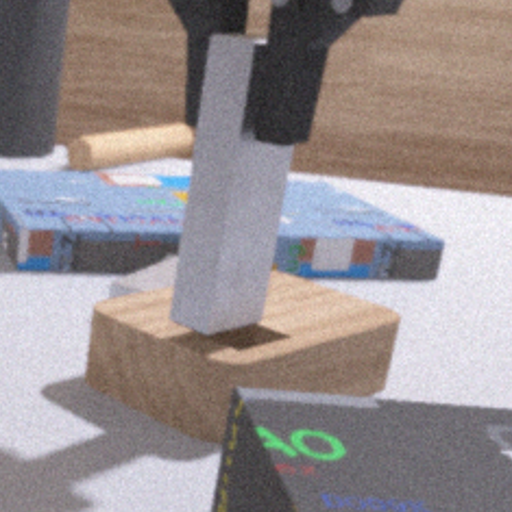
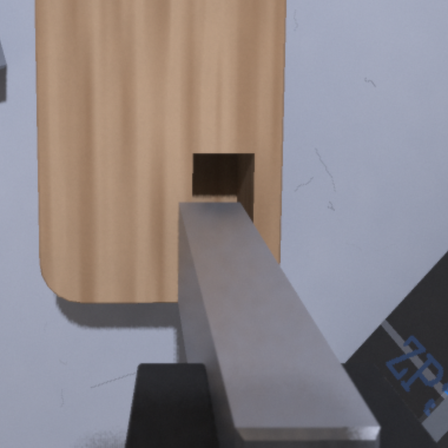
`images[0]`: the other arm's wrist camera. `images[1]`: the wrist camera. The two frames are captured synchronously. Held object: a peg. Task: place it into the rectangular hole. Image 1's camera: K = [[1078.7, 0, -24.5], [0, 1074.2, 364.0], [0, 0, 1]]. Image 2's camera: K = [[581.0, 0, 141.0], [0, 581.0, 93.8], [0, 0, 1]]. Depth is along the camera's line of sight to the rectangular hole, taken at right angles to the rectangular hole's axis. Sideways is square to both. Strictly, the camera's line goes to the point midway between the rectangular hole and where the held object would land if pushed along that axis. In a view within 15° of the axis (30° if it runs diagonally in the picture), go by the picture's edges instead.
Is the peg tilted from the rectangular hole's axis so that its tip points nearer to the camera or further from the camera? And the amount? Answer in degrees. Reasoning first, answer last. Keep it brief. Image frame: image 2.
If it were straight, the peg would be seen about 22° from end-on
It's seen about 22° from end-on
Its rear end leans 22 - 22 = 0°
=> 0 deg
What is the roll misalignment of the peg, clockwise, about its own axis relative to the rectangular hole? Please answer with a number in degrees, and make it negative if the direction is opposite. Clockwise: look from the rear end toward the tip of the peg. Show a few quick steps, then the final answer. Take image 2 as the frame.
Across its tip, its midline runs from [181, 251] to [235, 251]
Matched to the rectangular hole, that would run from [181, 251] to [235, 251]
So it's rolled about 0°
=> 0
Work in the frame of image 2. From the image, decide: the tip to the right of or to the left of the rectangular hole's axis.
left
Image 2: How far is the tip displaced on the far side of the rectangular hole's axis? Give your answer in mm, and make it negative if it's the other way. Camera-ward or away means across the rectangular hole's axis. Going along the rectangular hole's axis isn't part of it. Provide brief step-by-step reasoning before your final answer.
Image 2: tip at [208, 251], rectangular hole at [222, 204]
Image 1: tip at [215, 322], rectangular hole at [245, 335]
Let g be the gap along the axis, d the offset away from image 2's camera, and s the offset to the right in image 2
s ≈ -6.5 mm
In image 2 it looks 7.1 mm out along the axis: 0.31 g + 0.95 d + 0.08 s = 7.1
In image 1 it looks 2.1 mm out along the axis: 0.95 g - 0.31 d - 0.07 s = 2.1
Solving: g = 3.9 mm, d = 6.7 mm
=> 6.7
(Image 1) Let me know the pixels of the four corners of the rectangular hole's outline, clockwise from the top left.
[198, 334], [252, 321], [292, 336], [239, 351]
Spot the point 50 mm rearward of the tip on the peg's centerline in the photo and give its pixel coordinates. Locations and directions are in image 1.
[248, 120]
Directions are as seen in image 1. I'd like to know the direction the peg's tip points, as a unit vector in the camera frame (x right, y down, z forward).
[-0.07, 0.93, 0.37]
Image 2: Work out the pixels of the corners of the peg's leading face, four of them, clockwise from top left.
[181, 204], [236, 204], [234, 298], [181, 298]
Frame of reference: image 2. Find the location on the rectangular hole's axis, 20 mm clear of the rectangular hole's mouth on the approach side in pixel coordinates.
[239, 236]
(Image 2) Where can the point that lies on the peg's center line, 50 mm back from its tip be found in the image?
[260, 408]
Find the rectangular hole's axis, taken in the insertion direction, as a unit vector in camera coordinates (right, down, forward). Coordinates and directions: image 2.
[-0.01, -0.10, 1.00]
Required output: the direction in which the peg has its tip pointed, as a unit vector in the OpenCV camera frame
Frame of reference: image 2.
[-0.01, -0.10, 1.00]
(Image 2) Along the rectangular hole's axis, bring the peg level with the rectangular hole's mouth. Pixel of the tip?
[206, 244]
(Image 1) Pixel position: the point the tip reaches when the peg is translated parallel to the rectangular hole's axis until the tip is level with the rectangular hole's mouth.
[212, 337]
